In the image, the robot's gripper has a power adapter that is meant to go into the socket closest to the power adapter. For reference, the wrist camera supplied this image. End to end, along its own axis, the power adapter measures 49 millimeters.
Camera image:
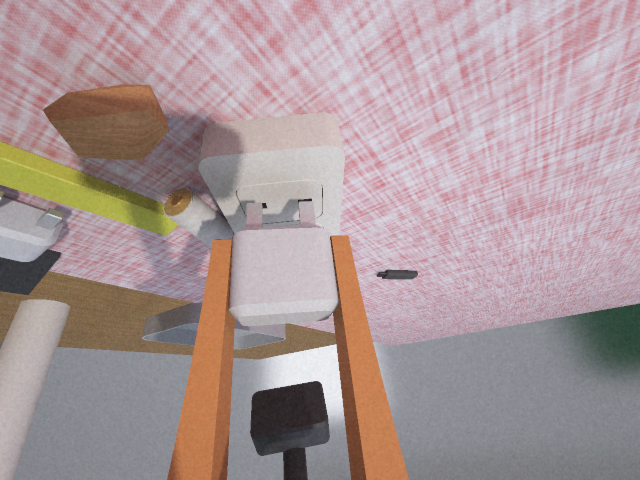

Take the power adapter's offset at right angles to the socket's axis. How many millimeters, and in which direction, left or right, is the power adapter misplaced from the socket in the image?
0.9 mm, left
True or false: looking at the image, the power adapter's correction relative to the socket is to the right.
True
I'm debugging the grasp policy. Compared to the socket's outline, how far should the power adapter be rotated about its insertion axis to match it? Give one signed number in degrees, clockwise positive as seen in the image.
-7°
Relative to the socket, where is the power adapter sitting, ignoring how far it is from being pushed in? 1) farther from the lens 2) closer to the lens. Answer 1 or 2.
2
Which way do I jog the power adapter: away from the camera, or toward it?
away
